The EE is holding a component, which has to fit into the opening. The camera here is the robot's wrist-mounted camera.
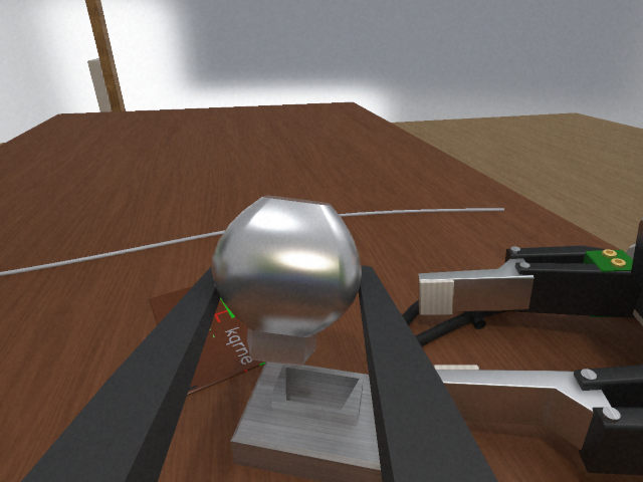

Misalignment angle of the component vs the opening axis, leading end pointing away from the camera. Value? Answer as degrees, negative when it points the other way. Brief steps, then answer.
If it were straight, the component would be seen about 46° from end-on
It's seen about 65° from end-on
Its back end leans 65 - 46 = 19° farther from the camera, so its leading end points closer to the camera
=> -19
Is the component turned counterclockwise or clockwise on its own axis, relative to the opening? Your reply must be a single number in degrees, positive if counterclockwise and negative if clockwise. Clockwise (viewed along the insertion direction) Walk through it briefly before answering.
Across its leading end, its midline runs from (245, 350) to (311, 359)
Matched to the opening, that would run from (247, 348) to (311, 361)
So it's rolled about 10° counterclockwise
=> 10
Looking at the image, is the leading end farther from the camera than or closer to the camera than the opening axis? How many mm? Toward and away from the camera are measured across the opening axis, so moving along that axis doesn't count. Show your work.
Leading end at (278, 355), opening at (317, 388)
Gap along the axis ≈ 8.6 mm
Pushed straight in, it lands at (280, 371)
Its miss has a component of 19.1 px farther from the camera
Scale that way ≈ 2.03 px/mm
Offset = 19.1 / 2.03 = 9.4 mm
=> 9.4 mm farther
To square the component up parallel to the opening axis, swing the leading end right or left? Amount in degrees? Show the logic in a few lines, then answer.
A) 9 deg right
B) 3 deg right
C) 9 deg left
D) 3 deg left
Leading end at (278, 355)
50 mm back along its center line: (294, 225)
If it were straight, that would be at (270, 239)
The difference has a component of 23.0 px right
At about 2.94 px/mm, that's 23.0 / 2.94 = 7.8 mm
Its back end leans asin(7.8 / 50) = 9° that way, so its leading end points left
=> A
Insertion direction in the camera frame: [0.00, 0.88, 0.47]
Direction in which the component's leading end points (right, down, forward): [-0.13, 0.98, 0.16]
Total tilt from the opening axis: 21 deg
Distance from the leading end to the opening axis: 17.0 mm
